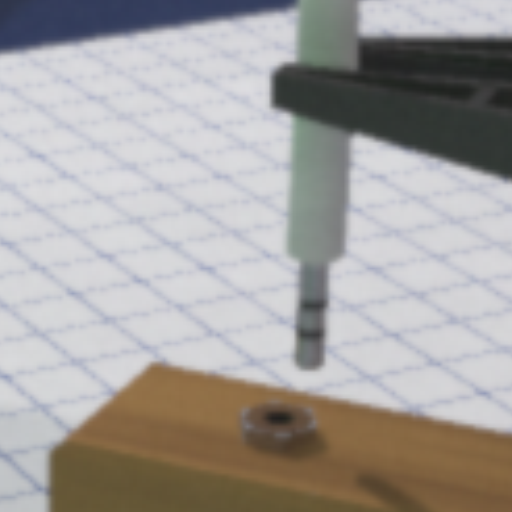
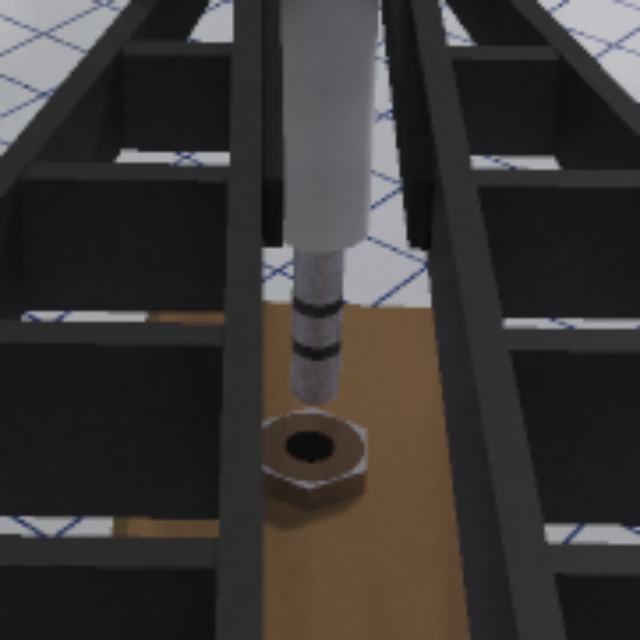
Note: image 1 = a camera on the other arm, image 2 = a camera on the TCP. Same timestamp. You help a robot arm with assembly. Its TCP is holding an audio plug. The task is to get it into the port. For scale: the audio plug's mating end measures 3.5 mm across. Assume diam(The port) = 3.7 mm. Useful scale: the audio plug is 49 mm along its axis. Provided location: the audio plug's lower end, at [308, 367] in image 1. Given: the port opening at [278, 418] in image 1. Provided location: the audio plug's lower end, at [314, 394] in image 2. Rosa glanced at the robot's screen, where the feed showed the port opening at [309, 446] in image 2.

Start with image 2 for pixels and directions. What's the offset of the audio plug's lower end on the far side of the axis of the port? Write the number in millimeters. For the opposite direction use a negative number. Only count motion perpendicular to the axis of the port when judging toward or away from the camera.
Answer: -3
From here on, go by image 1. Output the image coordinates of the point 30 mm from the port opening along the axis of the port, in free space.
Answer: [291, 173]
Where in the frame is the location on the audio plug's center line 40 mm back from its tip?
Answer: [327, 28]
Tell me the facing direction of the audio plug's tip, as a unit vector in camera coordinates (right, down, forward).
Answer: [0.01, 0.89, 0.46]
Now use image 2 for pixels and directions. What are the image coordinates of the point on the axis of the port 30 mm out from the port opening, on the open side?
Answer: [320, 86]
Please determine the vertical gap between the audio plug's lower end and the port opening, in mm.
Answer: 7 mm
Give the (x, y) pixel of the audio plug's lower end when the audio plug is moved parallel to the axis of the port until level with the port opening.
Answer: [312, 475]
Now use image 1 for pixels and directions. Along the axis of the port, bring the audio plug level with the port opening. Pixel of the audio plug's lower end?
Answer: [305, 422]
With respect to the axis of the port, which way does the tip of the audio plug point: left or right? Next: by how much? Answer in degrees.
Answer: 0°
